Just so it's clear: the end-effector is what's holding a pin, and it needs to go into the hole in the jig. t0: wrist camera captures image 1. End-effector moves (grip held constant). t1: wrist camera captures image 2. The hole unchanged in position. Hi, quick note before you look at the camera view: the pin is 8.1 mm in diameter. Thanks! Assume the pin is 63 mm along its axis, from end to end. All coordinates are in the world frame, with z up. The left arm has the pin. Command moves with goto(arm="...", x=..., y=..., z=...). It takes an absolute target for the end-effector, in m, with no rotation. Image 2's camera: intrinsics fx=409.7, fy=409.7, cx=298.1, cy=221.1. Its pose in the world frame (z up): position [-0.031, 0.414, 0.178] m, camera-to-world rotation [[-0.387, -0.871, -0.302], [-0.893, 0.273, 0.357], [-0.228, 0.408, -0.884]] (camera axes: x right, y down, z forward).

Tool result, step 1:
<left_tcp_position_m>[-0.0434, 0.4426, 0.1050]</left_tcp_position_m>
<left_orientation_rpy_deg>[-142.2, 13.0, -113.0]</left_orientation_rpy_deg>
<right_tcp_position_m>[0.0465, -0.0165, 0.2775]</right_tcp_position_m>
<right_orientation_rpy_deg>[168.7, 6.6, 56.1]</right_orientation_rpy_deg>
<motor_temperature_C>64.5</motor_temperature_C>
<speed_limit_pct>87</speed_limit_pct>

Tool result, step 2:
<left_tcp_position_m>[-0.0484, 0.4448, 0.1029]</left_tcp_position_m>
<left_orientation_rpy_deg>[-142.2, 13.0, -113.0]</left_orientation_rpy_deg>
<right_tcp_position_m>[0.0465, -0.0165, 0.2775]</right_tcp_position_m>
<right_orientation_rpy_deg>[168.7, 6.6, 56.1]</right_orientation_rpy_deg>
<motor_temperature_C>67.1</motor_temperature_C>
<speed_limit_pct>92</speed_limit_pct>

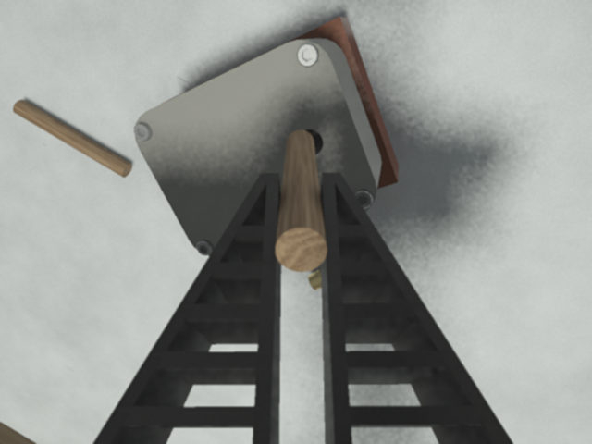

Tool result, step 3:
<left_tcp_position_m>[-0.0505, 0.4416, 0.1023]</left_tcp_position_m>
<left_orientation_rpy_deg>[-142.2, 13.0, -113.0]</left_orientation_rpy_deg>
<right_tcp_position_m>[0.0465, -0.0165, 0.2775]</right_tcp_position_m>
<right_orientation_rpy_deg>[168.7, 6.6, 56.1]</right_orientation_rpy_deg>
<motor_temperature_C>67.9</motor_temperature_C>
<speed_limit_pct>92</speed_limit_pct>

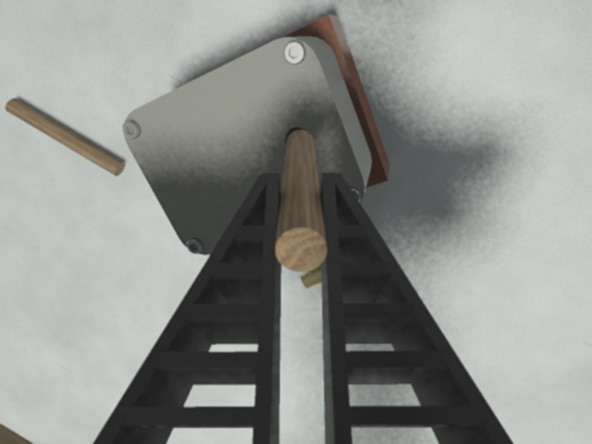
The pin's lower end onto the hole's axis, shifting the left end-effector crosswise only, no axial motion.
goto(arm="left", x=-0.0505, y=0.4445, z=0.1023)
